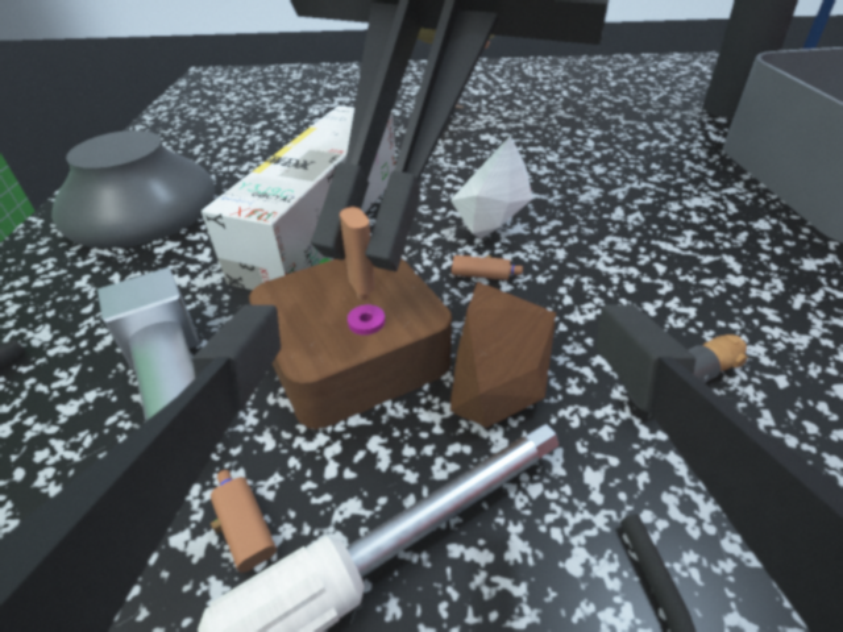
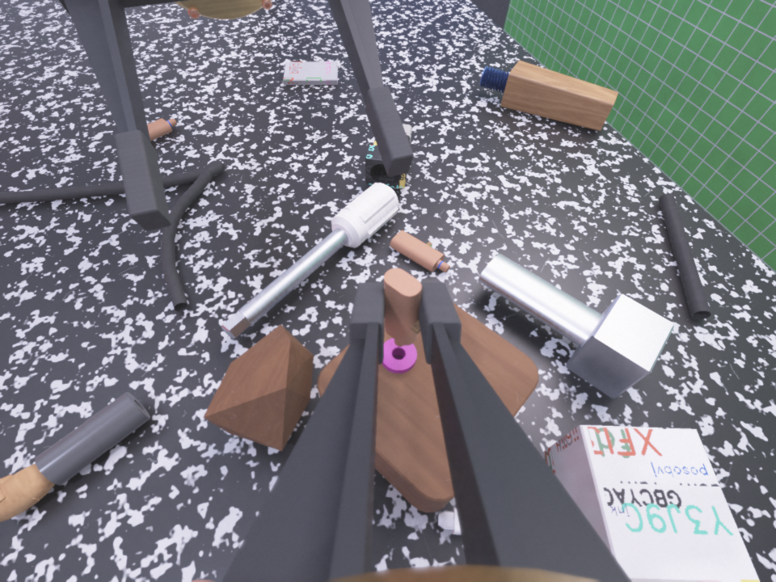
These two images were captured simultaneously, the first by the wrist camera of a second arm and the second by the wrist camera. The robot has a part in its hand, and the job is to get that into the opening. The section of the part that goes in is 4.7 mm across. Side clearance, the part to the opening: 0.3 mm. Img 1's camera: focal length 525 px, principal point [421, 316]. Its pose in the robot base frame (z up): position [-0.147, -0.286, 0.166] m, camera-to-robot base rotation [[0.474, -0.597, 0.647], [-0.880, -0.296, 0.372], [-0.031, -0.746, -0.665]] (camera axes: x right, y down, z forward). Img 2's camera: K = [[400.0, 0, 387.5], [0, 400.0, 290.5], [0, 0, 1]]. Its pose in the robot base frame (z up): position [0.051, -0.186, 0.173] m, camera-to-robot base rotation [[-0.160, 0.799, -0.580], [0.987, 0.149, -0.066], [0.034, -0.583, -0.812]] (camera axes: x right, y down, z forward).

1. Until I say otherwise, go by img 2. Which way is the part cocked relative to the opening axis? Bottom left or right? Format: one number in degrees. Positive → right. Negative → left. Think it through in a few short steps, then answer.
Bottom at [400, 341]
30 mm back along its center line: [402, 293]
If it were straight, that would be at [405, 296]
The difference has a component of 4.0 px left
At about 3.13 px/mm, that's 4.0 / 3.13 = 1.3 mm
Its tail end leans asin(1.3 / 30) = 2° that way, so its bottom points right
=> +2
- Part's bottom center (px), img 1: [363, 296]
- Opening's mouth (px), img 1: [365, 316]
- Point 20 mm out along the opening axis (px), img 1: [360, 276]
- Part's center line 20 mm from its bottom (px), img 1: [358, 255]
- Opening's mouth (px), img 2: [398, 353]
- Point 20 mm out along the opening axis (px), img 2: [401, 328]
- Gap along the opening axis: 10.3 mm
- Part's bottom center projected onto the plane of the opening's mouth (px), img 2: [398, 353]
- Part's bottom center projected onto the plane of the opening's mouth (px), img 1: [366, 316]
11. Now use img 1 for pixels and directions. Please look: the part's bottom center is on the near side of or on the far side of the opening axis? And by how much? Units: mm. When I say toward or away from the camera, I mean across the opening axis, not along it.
Far side, 0.2 mm
